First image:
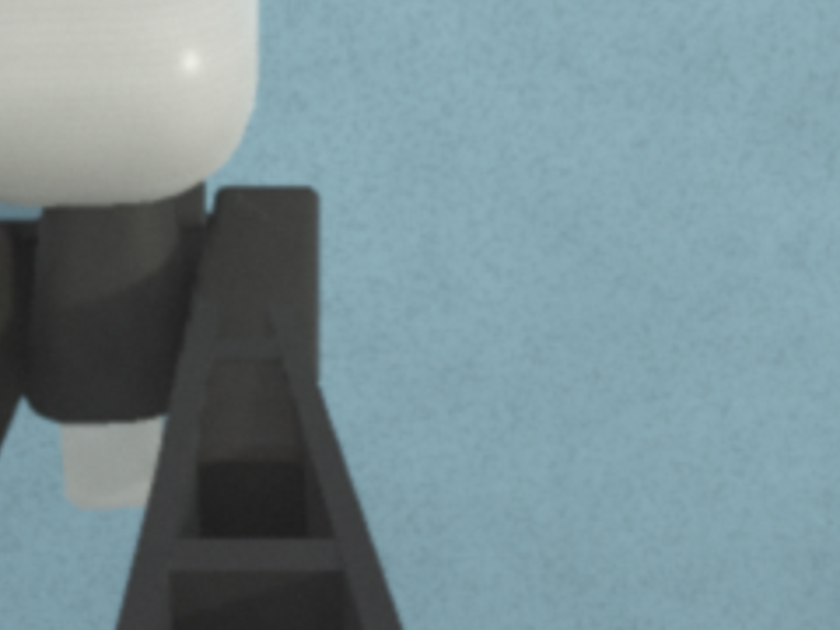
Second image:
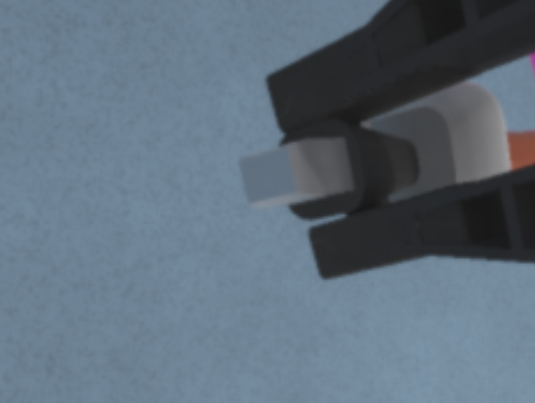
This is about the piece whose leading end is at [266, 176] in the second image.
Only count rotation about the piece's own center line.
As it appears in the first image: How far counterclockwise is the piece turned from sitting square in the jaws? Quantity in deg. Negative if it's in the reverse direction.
4
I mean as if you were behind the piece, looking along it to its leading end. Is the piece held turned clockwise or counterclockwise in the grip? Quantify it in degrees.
Counterclockwise, 4°
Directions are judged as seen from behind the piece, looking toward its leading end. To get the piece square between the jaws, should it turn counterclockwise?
No
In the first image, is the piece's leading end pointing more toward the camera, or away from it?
Away
